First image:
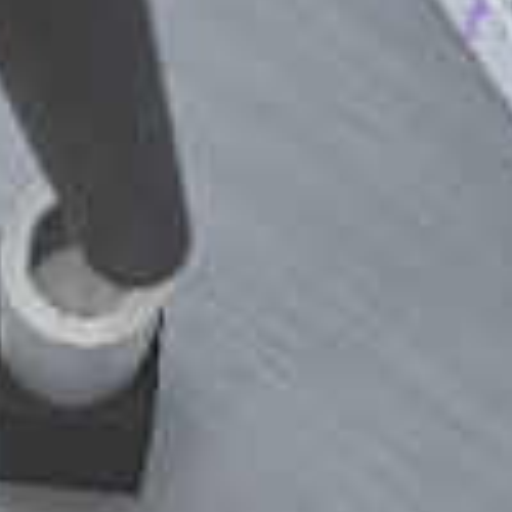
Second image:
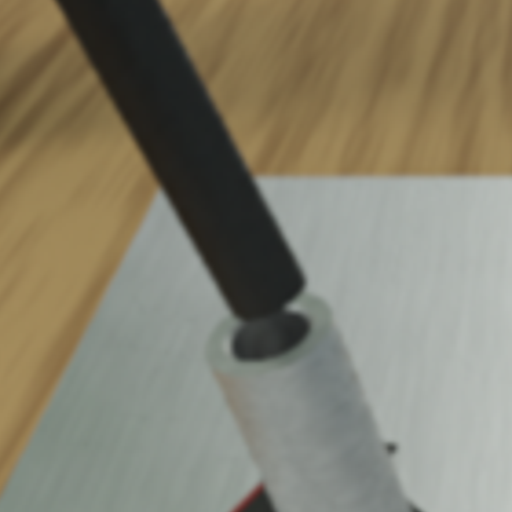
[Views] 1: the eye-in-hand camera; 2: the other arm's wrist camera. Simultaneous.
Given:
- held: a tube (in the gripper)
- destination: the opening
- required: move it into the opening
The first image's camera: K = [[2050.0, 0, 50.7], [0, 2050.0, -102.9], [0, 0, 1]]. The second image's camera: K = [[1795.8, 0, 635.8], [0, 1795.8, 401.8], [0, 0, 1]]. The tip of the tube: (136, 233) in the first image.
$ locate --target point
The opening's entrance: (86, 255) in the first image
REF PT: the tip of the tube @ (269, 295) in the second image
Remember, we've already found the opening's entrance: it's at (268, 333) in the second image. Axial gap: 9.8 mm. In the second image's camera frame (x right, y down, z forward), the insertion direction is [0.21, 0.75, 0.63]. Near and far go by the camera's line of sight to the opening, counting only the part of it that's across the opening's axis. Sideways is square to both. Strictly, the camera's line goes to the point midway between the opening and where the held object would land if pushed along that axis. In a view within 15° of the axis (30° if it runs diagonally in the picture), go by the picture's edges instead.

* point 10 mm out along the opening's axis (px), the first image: (89, 236)
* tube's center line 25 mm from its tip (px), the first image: (122, 191)
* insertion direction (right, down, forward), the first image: [-0.02, 0.38, 0.93]
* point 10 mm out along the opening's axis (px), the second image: (247, 284)
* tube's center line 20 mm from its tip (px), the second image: (211, 190)
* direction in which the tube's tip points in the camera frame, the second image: [0.32, 0.76, 0.57]
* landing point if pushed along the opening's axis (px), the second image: (289, 343)
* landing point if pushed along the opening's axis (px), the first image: (131, 251)
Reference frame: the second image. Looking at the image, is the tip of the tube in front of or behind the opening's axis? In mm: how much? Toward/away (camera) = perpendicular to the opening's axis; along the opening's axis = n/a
in front, 5.0 mm
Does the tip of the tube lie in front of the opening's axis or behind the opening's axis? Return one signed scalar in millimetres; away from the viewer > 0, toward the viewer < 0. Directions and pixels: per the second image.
-5.0
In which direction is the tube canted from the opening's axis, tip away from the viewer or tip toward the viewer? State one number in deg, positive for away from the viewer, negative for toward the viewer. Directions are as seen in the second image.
-6
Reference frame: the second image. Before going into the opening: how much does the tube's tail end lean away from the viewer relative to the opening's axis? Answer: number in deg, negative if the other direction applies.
6
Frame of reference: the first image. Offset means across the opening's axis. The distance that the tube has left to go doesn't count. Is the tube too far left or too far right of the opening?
right
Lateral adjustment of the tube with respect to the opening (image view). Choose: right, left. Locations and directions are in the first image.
Left
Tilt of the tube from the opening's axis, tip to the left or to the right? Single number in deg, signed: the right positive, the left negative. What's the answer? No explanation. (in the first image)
7
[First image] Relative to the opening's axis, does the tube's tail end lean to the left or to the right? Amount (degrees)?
left, 7°
